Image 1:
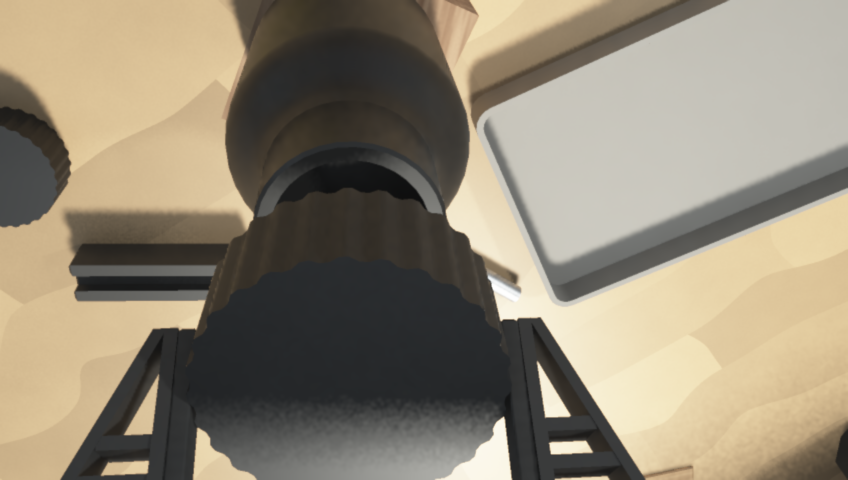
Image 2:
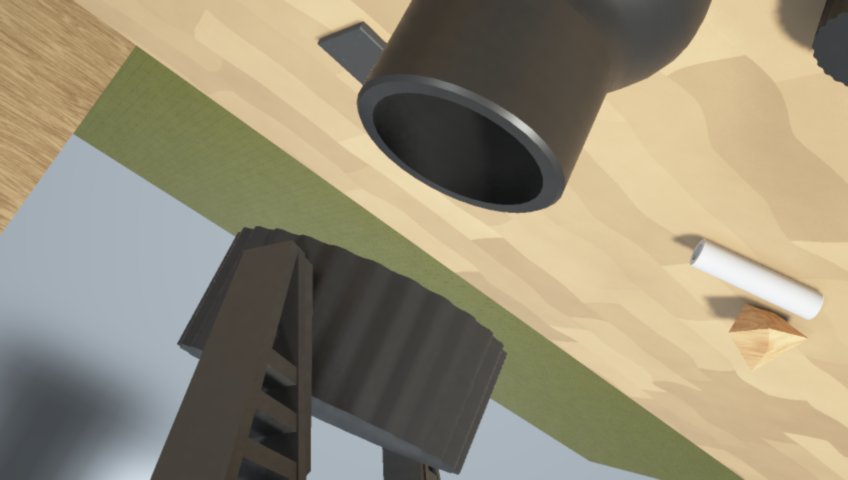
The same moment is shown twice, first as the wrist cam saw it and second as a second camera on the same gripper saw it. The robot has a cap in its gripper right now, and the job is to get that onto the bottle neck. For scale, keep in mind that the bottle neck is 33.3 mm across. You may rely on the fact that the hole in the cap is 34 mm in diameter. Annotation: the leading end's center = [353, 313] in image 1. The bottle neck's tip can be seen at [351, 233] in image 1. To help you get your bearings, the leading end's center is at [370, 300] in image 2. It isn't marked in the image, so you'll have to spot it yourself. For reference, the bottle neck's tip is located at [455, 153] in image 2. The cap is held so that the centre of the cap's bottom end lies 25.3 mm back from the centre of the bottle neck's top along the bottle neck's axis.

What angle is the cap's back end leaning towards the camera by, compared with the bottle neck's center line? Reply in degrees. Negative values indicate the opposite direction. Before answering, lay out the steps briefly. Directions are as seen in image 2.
If it were straight, the cap would be seen about 77° from end-on
It's seen about 78° from end-on
Its back end leans 78 - 77 = 1° away from the camera, so its leading end points towards the camera
=> -1
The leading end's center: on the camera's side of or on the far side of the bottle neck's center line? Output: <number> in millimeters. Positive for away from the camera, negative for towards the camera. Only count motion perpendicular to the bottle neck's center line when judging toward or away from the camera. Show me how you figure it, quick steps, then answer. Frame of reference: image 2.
Image 2: leading end at [370, 300], bottle neck at [455, 153]
Image 1: leading end at [353, 313], bottle neck at [351, 233]
Let g be the gap along the axis, d the offset away from image 2's camera, and s the offset to the right in image 2
s ≈ -1.3 mm
In image 2 it looks 23.1 mm out along the axis: 0.9 g + 0.44 d = 23.1
In image 1 it looks 0.1 mm across the axis (right is positive): -0.88 d - 0.47 s = 0.1
Solving: g = 25.4 mm, d = 0.6 mm
=> +0.6
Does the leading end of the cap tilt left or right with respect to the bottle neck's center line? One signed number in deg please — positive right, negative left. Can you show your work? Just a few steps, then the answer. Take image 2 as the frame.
Leading end at [370, 300]
10 mm back along its center line: [339, 367]
If it were straight, that would be at [336, 366]
The difference has a component of 2.4 px right
At about 7.55 px/mm, that's 2.4 / 7.55 = 0.3 mm
Its back end leans asin(0.3 / 10) = 2° that way, so its leading end points left
=> -2
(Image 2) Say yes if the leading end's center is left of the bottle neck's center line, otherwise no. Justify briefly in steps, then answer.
Leading end at [370, 300], bottle neck at [455, 153]
Gap along the axis ≈ 25.3 mm
Pushed straight on, it lands at [446, 150]
Its miss has a component of 9.1 px left
Scale that way ≈ 6.8 px/mm
Offset = 9.1 / 6.8 = 1.3 mm
=> Yes
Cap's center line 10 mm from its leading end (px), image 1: [352, 359]
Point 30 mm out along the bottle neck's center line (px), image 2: [364, 334]
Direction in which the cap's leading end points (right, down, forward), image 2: [0.40, -0.87, 0.31]
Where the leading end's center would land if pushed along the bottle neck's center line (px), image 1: [351, 225]
